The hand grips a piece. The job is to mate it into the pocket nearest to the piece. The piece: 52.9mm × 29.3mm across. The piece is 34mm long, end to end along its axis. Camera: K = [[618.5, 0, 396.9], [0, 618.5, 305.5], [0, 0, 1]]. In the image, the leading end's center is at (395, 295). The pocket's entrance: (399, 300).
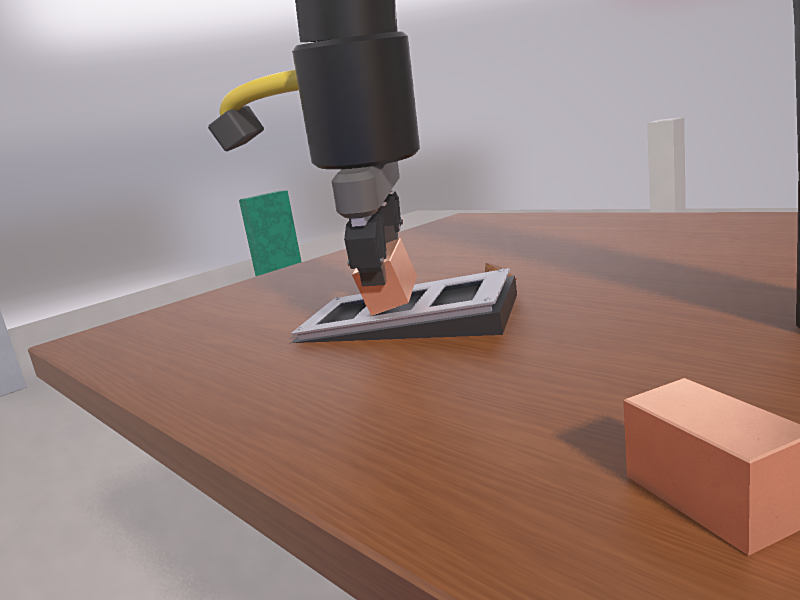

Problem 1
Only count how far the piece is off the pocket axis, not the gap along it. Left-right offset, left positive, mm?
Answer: 2.2 mm

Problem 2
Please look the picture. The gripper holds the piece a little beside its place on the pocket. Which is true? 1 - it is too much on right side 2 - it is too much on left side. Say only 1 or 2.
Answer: 2

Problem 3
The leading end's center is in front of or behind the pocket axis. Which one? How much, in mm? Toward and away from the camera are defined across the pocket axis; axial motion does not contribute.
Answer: Can't tell exactly from this view: somewhere between 15.0 mm in front and 1.0 mm in front. A closer look or another angle would help.

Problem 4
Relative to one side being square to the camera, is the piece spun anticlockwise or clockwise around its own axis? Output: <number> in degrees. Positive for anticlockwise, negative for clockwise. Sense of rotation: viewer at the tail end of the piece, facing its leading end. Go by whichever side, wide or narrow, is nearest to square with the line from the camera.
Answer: -17

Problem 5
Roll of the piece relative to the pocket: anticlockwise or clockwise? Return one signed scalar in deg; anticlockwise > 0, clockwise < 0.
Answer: 6

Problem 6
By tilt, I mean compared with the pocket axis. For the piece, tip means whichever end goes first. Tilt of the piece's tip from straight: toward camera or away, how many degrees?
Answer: Away, 4°

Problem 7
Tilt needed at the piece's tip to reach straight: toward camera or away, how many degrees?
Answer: Toward, 4°

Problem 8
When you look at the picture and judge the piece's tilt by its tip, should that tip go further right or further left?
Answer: The tip should go further left.

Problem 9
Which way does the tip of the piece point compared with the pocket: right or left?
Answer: Right

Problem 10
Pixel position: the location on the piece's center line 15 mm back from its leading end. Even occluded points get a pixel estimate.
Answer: (387, 277)

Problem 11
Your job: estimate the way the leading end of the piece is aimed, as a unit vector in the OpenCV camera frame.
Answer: [0.40, 0.86, 0.31]

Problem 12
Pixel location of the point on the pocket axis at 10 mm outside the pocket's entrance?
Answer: (396, 288)

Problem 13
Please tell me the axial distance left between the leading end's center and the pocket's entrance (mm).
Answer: 6.4 mm

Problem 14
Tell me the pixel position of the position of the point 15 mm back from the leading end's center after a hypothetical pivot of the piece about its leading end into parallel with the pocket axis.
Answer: (390, 276)

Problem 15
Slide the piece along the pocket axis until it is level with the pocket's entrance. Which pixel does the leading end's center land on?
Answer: (397, 303)

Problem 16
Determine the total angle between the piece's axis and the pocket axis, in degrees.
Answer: 11°
